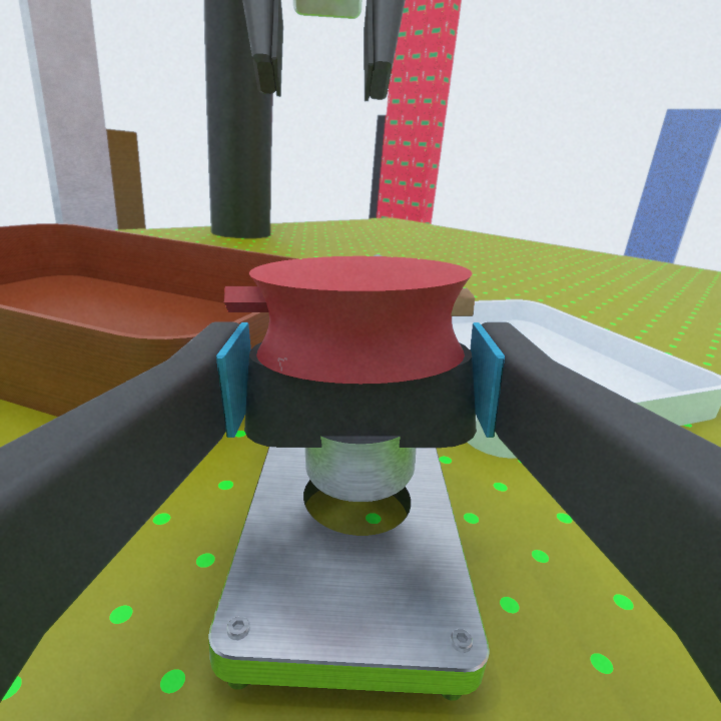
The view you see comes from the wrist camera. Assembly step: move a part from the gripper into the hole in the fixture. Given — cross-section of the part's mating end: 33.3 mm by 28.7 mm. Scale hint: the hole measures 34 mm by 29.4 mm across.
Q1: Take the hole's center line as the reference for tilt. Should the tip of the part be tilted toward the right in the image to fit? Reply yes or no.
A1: no
